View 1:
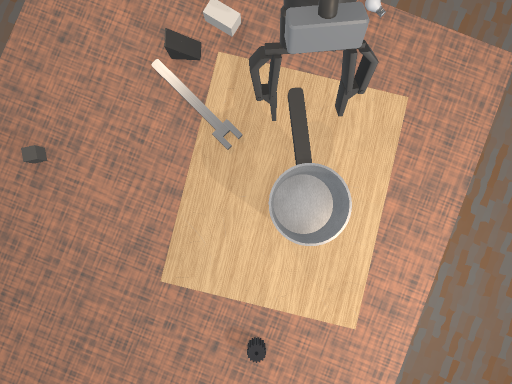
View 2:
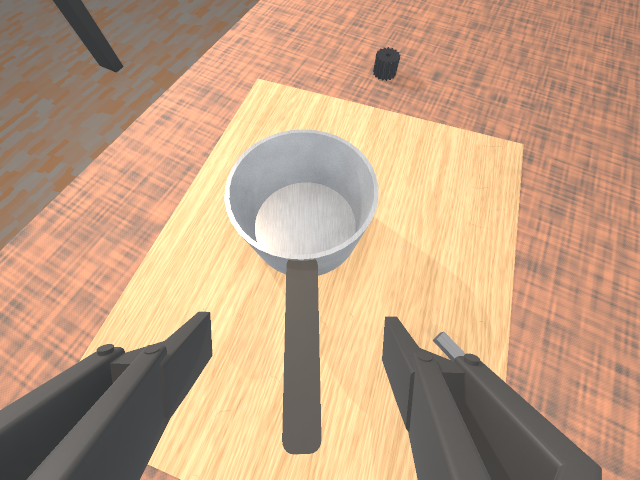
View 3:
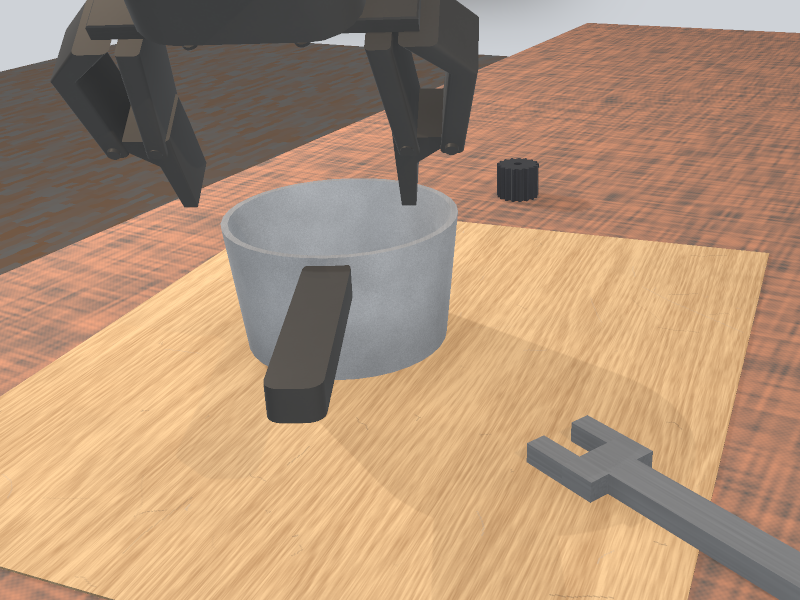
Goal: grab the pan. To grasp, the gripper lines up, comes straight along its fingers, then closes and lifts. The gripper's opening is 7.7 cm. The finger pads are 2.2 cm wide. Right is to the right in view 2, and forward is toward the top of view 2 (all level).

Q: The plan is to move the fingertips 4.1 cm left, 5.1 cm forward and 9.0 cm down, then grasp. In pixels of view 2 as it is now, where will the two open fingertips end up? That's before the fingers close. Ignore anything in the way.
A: (207, 280) and (303, 283)

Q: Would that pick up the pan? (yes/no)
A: no

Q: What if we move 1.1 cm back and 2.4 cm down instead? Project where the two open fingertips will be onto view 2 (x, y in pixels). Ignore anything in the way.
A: (224, 363) and (375, 367)
